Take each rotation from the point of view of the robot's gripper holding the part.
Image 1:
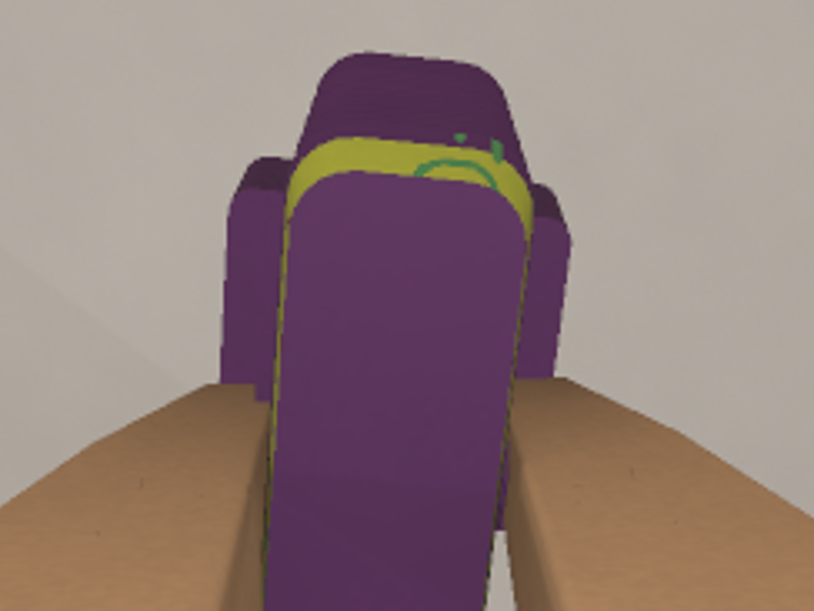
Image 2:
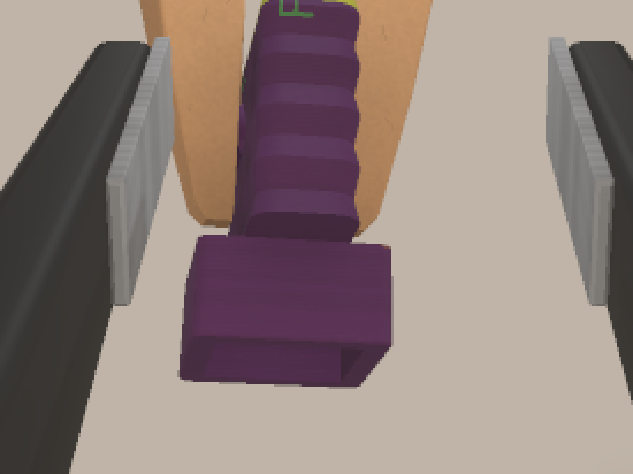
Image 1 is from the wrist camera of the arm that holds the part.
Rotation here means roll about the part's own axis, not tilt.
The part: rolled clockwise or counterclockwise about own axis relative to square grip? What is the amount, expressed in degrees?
Clockwise, 6 degrees
